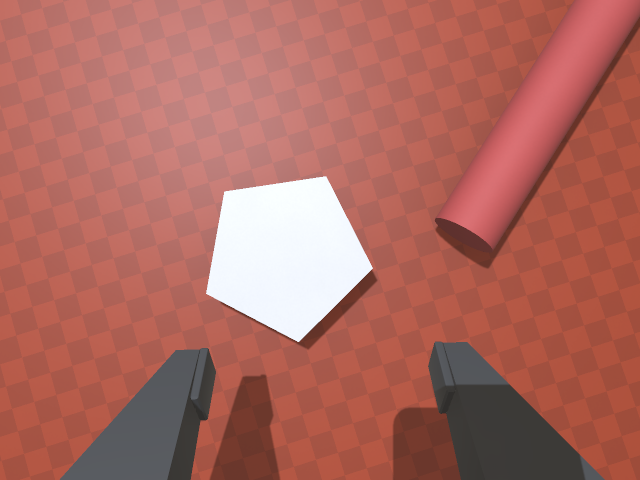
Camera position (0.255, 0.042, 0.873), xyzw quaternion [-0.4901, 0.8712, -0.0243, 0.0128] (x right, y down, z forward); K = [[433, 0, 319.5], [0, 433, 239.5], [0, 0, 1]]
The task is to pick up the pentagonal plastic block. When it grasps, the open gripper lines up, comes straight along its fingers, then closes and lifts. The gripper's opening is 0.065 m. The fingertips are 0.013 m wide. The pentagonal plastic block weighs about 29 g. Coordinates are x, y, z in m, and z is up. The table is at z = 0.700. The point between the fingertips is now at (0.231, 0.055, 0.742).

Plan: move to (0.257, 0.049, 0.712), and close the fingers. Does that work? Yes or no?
No

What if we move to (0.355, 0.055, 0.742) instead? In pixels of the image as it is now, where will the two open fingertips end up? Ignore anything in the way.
(10, 14) and (219, 9)
